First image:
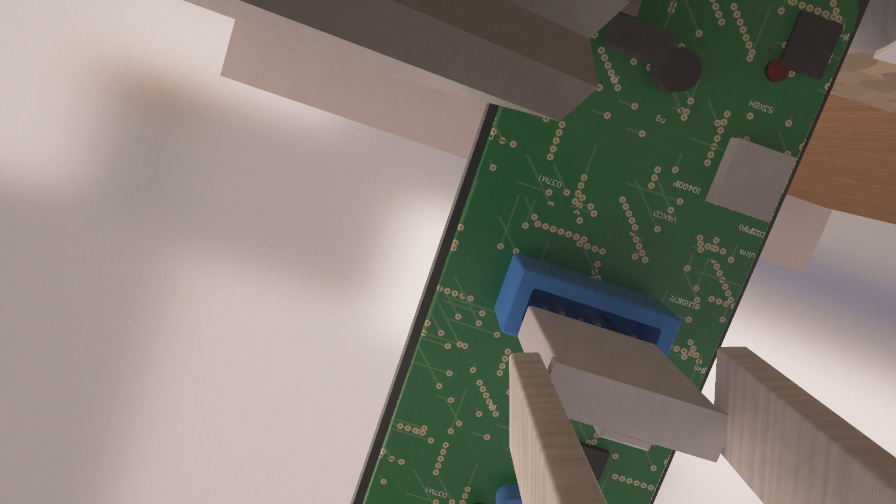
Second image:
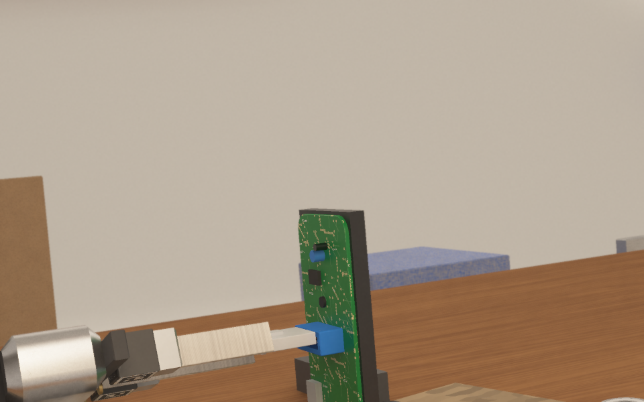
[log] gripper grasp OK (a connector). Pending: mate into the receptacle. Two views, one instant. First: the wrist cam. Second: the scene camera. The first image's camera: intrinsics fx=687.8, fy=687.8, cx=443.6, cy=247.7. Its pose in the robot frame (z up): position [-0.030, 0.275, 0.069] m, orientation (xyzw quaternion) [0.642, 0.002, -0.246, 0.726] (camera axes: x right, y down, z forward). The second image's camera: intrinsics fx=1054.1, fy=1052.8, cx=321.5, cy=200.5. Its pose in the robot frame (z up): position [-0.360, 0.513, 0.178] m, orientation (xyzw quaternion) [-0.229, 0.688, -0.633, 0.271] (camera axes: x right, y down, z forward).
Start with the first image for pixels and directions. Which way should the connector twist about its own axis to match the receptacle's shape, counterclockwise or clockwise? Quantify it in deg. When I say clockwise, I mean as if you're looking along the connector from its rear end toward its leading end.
Clockwise, 1 deg

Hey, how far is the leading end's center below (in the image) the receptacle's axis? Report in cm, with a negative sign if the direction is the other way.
0.2

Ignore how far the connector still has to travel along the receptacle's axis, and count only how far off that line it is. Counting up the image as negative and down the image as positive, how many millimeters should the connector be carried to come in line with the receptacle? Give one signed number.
-2 mm

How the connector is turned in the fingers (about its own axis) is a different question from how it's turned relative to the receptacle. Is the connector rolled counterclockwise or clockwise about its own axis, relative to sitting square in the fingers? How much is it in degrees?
Clockwise, 19 deg
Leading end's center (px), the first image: (586, 340)
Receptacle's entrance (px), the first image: (591, 325)
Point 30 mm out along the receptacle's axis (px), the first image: (652, 407)
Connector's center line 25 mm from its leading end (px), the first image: (633, 408)
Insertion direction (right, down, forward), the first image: [-0.02, -0.19, 0.98]
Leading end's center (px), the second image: (306, 335)
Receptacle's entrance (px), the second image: (307, 340)
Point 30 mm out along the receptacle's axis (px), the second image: (245, 351)
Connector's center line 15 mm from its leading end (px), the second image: (275, 340)
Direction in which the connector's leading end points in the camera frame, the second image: [0.90, -0.10, 0.43]
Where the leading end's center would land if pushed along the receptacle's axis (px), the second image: (307, 335)
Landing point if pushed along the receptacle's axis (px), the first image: (586, 340)

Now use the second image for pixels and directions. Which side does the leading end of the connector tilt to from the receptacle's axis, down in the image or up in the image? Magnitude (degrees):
0 deg

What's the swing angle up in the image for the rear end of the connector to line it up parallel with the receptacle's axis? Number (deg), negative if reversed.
0
